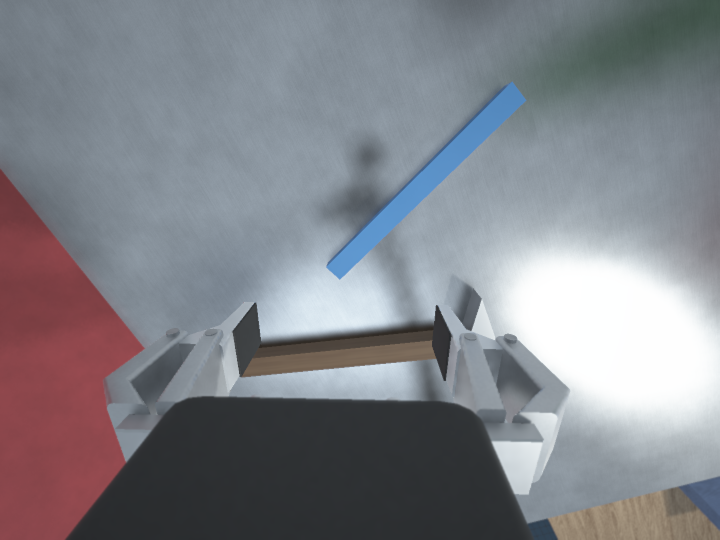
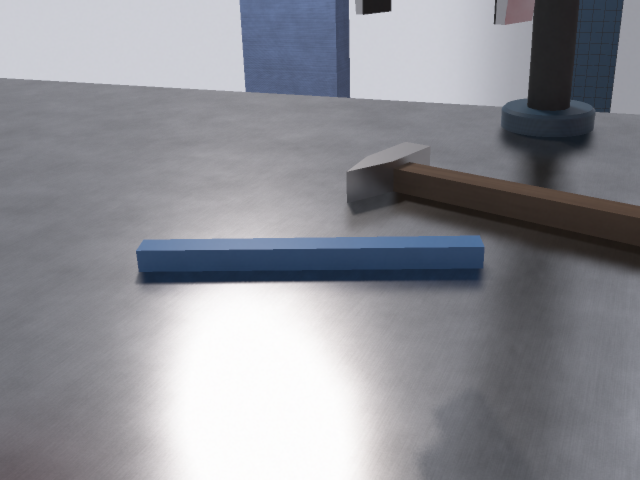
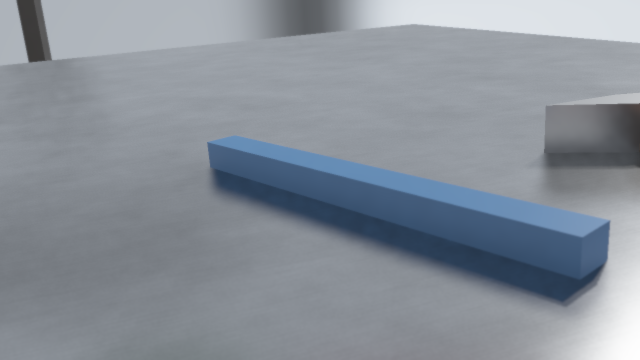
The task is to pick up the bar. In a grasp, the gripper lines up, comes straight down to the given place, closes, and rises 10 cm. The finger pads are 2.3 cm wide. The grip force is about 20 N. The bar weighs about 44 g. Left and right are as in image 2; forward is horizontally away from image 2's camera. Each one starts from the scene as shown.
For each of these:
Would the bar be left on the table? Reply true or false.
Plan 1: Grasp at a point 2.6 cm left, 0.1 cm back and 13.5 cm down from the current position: false
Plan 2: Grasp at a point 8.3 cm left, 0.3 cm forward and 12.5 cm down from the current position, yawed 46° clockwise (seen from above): true
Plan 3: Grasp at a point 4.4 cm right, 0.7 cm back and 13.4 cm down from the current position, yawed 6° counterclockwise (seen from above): true
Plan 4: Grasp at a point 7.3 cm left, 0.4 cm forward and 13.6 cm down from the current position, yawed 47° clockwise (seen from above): false
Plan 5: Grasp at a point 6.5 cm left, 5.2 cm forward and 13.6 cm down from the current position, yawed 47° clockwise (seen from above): true
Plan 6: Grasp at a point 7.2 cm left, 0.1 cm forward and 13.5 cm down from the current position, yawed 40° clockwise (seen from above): false
